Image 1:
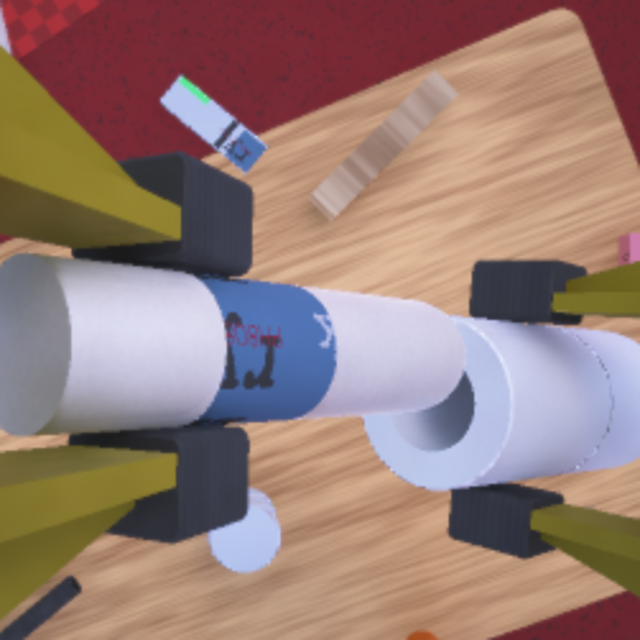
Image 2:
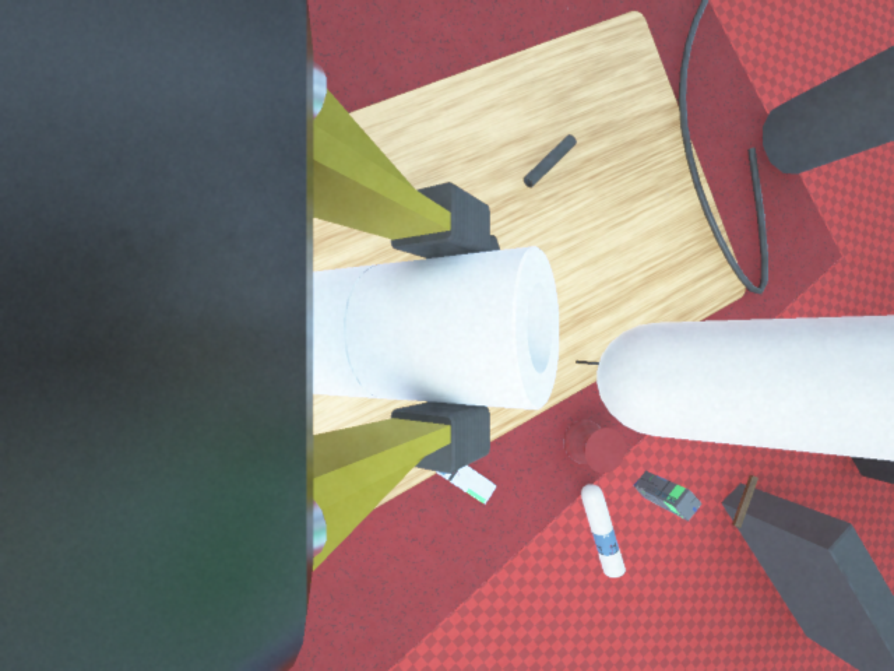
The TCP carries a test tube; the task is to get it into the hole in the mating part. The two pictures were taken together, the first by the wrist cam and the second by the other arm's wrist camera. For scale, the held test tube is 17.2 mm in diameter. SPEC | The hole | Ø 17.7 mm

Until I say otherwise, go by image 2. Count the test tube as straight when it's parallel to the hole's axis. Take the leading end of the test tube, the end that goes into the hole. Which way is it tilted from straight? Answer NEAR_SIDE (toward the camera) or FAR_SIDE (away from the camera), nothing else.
FAR_SIDE
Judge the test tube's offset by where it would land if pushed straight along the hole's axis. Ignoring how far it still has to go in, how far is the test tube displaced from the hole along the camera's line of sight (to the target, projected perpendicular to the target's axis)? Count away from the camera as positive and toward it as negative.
-7.9 mm
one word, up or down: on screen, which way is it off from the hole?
down
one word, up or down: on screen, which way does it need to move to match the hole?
up
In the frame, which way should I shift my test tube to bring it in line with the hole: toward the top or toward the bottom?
top
